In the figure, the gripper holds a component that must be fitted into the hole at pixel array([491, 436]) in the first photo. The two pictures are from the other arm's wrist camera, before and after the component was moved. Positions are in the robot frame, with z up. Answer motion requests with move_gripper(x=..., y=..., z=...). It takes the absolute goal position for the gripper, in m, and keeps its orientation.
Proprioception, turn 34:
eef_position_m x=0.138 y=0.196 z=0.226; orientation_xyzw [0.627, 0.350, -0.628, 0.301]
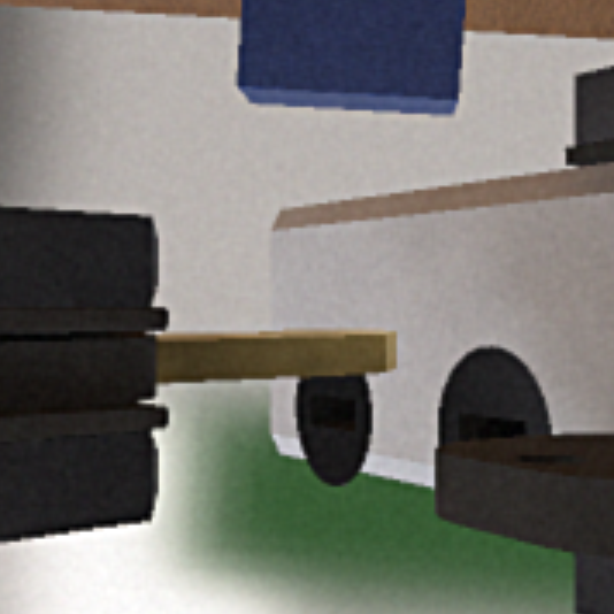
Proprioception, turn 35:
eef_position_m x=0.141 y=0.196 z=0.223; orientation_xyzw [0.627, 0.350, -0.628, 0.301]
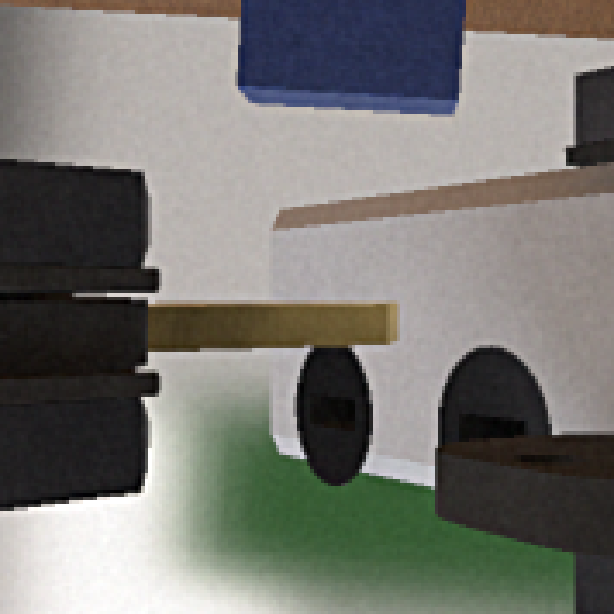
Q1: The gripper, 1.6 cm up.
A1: move_gripper(x=0.141, y=0.196, z=0.239)
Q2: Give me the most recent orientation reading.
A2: [0.627, 0.350, -0.628, 0.301]
